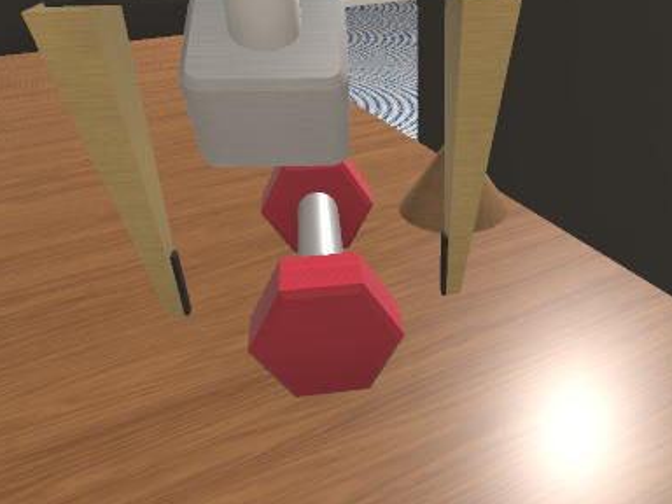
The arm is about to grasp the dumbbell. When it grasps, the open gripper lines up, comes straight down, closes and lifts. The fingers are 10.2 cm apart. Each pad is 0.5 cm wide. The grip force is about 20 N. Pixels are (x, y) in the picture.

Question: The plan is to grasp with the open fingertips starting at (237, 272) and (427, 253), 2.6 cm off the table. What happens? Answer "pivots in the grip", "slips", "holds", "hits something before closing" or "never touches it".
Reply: holds
